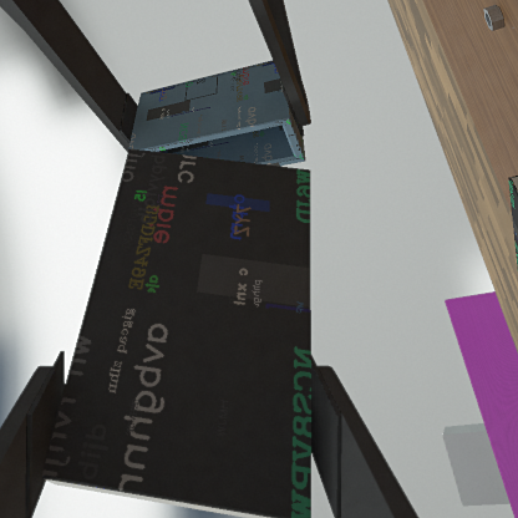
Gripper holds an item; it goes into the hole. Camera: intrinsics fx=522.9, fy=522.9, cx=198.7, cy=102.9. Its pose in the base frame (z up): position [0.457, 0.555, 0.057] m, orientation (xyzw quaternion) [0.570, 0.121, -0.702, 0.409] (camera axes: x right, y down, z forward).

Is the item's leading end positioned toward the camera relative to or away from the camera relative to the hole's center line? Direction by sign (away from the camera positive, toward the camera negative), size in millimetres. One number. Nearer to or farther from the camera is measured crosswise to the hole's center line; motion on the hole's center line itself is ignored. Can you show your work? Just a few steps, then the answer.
Tip at (217, 173), hole at (216, 157)
Gap along the axis ≈ 29.4 mm
Pushed straight in, it lands at (220, 115)
Its miss has a component of 41.4 px toward the camera
Scale that way ≈ 1.59 px/mm
Offset = 41.4 / 1.59 = 26.0 mm
So: -26.0
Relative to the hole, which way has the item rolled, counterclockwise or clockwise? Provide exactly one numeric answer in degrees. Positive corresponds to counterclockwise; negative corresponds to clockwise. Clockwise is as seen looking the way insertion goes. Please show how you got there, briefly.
Across its tip, its midline runs from (132, 163) to (305, 183)
Matched to the hole, that would run from (141, 181) to (303, 164)
So it's rolled about 22° clockwise
So: -22
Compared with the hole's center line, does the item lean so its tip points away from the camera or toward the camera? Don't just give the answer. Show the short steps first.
Tip at (217, 173)
50 mm back along its center line: (199, 312)
If it were straight, that would be at (211, 307)
The difference has a component of 7.2 px away from the camera
At about 1.48 px/mm, that's 7.2 / 1.48 = 4.9 mm
Its back end leans asin(4.9 / 50) = 6° that way, so its tip points toward the camera
So: toward
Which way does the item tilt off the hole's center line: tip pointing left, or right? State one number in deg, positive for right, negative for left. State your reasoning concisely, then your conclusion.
Tip at (217, 173)
50 mm back along its center line: (199, 312)
If it were straight, that would be at (211, 307)
The difference has a component of 11.9 px left
At about 3.34 px/mm, that's 11.9 / 3.34 = 3.6 mm
Its back end leans asin(3.6 / 50) = 4° that way, so its tip points right
So: 4
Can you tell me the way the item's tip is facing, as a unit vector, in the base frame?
[-0.99, 0.01, -0.14]
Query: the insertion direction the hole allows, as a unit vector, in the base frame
[-1.00, -0.04, -0.03]
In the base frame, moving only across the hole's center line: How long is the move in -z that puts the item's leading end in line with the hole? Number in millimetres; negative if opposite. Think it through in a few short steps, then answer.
Move right ≈ -0.8 mm, along [0.05, -0.44, -0.90]
Move away from the camera ≈ 26.0 mm, along [0.02, -0.90, 0.44]
z: -0.8 × -0.9 + 26.0 × 0.44 = 12.2 mm
So: -12.2
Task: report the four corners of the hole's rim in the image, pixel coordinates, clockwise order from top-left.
(140, 156), (282, 126), (294, 157), (159, 183)
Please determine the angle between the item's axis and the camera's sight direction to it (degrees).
57°
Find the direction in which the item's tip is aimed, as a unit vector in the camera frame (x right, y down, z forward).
[0.13, -0.76, 0.64]
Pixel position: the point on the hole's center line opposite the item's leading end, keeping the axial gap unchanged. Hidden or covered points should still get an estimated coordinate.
(213, 213)
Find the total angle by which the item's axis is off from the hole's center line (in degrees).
7°
